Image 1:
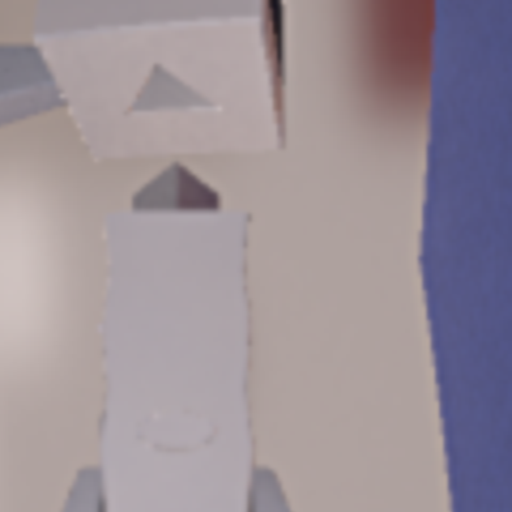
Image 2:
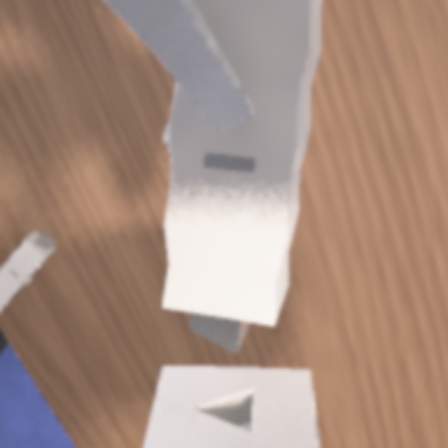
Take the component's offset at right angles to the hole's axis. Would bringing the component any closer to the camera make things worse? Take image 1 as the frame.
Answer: Yes

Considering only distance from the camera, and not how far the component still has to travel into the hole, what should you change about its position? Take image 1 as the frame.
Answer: Move it farther from the camera

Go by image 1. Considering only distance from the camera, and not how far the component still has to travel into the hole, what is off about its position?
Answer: It is too close to the camera

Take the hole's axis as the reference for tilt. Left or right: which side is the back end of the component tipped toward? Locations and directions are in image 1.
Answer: Right

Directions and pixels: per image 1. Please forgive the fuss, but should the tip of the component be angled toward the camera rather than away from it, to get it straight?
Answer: No

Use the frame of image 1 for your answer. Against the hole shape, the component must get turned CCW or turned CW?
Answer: CCW

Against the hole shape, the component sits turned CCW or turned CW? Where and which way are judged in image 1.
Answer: CW

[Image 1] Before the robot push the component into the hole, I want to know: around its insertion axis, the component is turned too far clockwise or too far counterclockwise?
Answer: Too far clockwise

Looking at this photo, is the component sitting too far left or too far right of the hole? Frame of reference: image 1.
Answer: It's sitting too far right.

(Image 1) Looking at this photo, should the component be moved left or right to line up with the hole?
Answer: It should be moved left.
